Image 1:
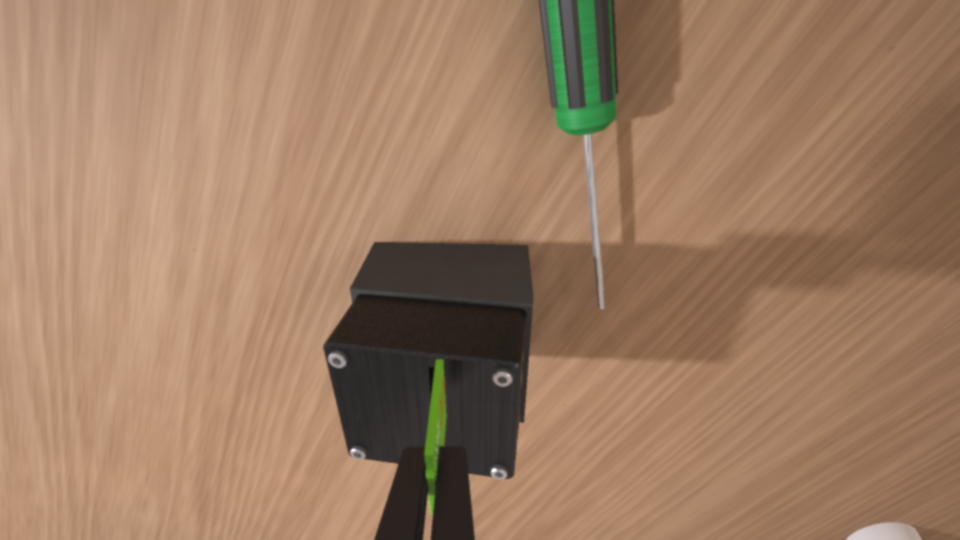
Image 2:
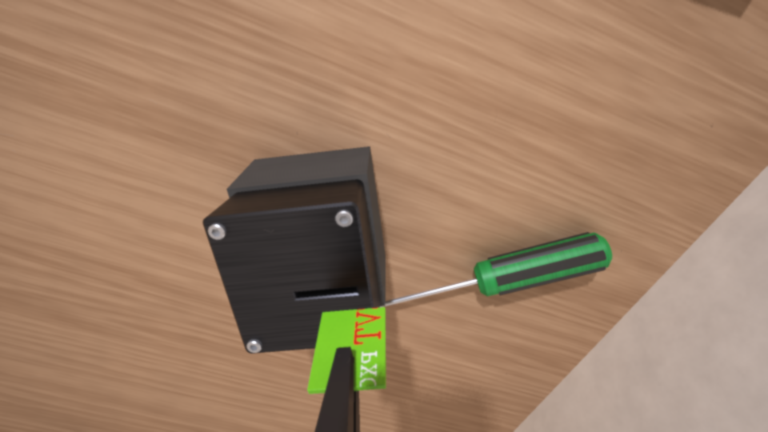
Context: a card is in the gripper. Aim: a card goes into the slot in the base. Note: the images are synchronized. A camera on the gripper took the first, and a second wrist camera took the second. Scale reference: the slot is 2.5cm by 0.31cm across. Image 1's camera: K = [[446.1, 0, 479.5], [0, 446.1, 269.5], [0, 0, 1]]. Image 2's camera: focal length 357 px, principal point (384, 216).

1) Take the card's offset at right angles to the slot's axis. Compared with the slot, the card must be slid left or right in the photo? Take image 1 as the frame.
Left

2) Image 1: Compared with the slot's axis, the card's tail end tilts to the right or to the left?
right

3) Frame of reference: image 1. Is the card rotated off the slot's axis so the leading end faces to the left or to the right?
left

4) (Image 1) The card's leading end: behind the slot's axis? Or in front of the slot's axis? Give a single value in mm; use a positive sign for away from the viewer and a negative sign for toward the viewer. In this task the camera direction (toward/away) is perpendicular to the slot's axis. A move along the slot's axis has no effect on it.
-12

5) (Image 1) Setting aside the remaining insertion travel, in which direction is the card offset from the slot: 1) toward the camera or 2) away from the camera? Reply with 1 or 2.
1
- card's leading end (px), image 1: (441, 388)
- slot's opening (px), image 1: (434, 396)
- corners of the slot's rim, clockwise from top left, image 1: (427, 367), (437, 368), (440, 422), (432, 421)
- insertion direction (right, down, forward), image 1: [0.15, -0.51, 0.85]
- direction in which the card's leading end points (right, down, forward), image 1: [0.00, -0.52, 0.86]
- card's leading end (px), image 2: (354, 311)
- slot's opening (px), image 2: (325, 293)
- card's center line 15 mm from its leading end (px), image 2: (350, 343)
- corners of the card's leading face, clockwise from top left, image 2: (322, 312), (384, 306), (385, 310), (323, 315)
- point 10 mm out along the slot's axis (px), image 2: (321, 309)
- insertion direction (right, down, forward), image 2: [0.02, -0.38, 0.92]
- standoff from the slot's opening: 7 mm
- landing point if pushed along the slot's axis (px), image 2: (355, 300)
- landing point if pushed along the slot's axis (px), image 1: (446, 372)

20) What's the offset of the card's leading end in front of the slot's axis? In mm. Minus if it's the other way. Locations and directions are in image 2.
0

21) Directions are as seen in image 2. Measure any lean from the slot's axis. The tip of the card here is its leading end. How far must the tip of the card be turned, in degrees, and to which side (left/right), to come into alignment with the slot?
3 degrees, right
